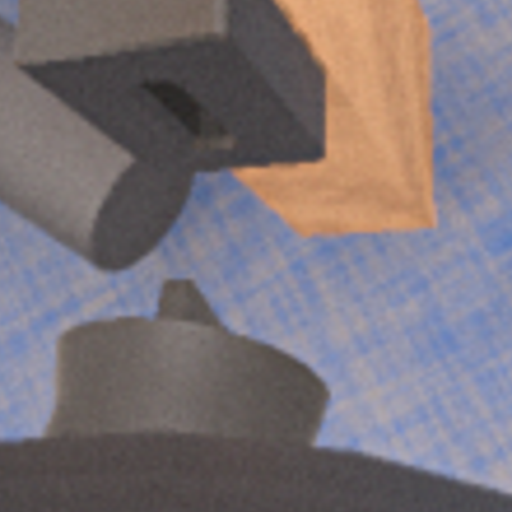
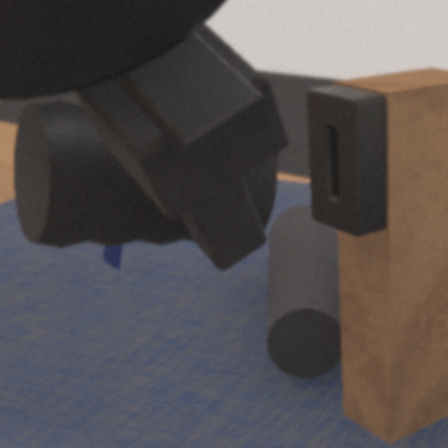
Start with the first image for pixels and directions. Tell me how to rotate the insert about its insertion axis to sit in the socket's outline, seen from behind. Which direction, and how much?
Counterclockwise, 3 degrees
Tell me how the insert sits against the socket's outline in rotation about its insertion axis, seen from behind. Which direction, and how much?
Clockwise, 3 degrees
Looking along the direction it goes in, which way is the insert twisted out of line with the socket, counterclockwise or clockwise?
It's twisted 3° clockwise out of line.
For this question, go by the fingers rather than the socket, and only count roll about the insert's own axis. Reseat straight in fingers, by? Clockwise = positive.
+18°
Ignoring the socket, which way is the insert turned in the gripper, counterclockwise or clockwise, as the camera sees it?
It's turned counterclockwise in the gripper.
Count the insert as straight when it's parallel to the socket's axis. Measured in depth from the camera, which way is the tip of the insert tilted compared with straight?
Away from the camera
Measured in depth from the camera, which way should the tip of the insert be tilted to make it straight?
Toward the camera
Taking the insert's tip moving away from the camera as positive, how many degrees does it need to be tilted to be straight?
-10°
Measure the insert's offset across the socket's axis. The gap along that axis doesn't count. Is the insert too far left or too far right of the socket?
right
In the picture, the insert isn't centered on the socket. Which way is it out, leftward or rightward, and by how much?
Rightward, 1.9 mm
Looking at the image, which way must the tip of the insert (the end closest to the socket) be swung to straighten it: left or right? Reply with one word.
left
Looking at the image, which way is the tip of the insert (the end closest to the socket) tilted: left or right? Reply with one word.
right
